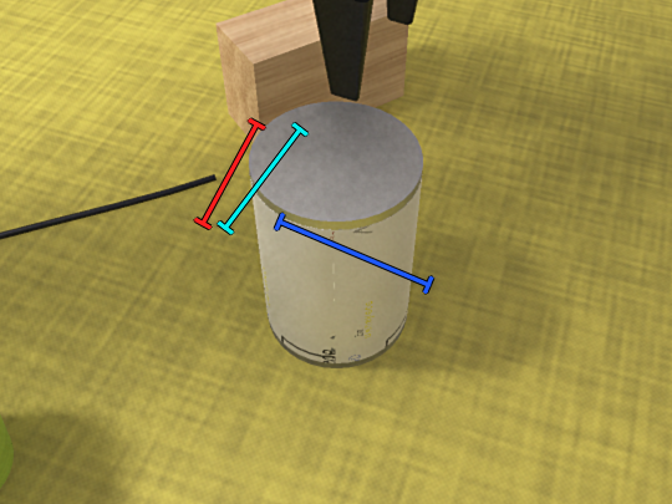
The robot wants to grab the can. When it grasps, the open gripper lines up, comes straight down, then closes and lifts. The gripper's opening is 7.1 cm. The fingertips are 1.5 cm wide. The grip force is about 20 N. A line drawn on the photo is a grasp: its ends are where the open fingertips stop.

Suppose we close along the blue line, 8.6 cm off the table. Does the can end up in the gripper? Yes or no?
No
